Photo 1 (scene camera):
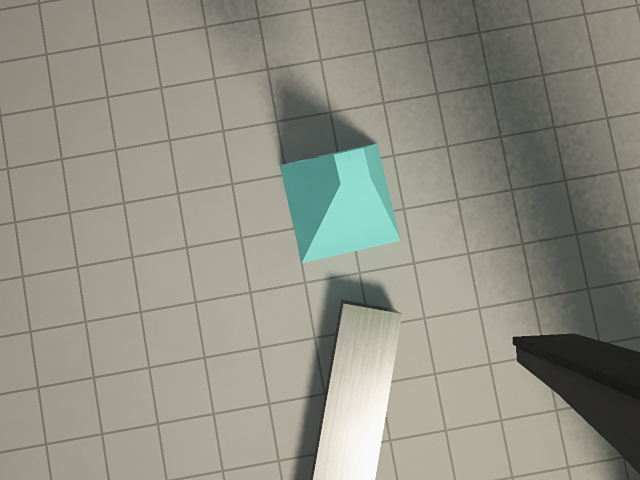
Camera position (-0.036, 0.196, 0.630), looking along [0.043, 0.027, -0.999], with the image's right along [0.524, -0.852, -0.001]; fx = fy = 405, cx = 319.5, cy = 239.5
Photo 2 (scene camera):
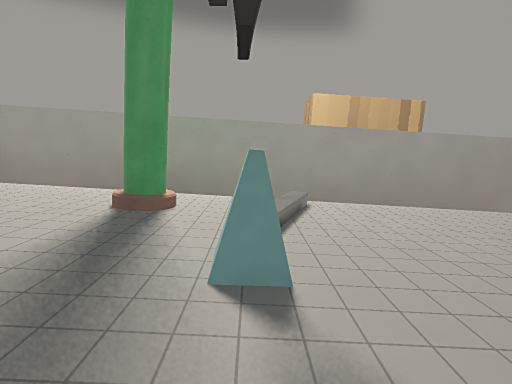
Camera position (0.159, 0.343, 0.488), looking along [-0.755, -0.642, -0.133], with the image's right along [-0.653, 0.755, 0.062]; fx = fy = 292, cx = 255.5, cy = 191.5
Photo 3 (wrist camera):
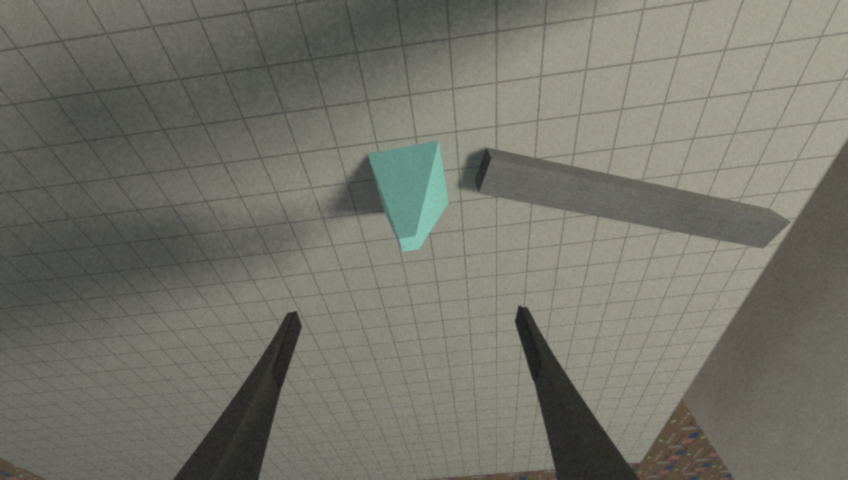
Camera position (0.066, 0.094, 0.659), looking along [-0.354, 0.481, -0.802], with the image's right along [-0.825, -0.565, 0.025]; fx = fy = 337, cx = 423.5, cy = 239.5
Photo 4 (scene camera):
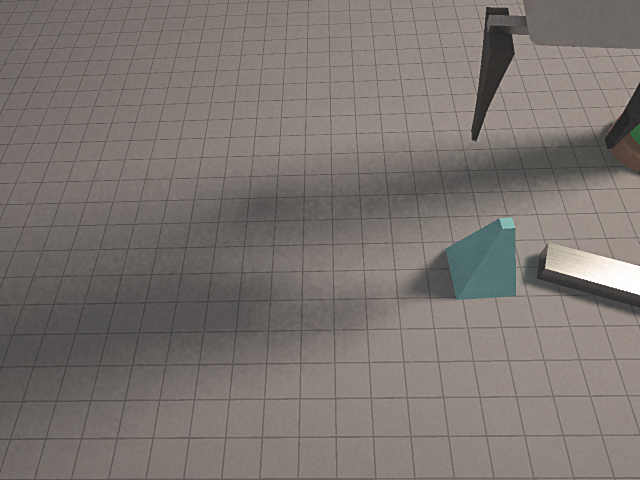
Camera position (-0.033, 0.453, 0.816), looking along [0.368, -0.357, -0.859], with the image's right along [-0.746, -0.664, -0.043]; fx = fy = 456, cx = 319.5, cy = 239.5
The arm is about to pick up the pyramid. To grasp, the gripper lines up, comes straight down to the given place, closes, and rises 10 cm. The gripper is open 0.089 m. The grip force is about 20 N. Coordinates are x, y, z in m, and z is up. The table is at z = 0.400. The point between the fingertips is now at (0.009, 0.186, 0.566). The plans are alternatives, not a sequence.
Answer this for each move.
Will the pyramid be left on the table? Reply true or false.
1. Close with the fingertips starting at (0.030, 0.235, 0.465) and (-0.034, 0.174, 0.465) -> false
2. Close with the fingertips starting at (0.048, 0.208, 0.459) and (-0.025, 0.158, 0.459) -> true
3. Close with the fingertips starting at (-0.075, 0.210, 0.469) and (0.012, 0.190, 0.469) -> true
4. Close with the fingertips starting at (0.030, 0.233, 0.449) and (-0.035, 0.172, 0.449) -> false
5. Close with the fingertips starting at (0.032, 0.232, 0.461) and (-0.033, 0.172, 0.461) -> false
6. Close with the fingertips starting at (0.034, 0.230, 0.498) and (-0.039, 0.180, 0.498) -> true
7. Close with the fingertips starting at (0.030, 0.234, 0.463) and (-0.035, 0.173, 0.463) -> false
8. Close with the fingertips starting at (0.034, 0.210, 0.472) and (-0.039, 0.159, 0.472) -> true
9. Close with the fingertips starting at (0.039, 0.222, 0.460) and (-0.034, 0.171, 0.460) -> false
